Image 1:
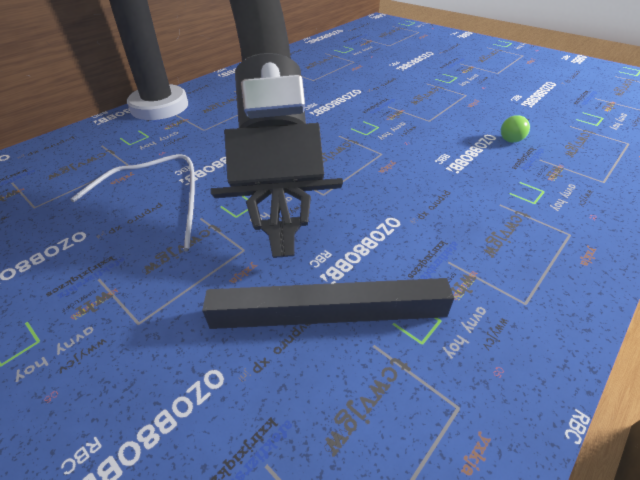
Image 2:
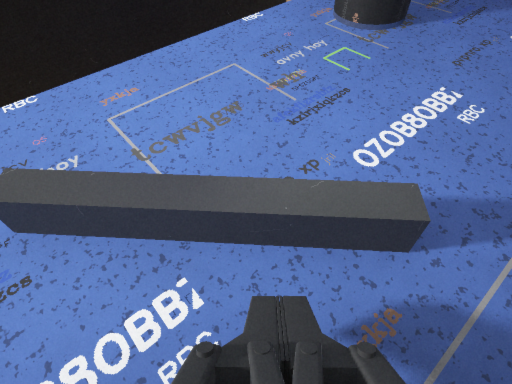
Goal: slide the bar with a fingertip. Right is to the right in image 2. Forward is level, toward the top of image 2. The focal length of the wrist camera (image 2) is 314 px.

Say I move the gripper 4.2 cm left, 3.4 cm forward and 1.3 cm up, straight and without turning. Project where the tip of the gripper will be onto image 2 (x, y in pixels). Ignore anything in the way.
[173, 219]

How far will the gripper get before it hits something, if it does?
All the way
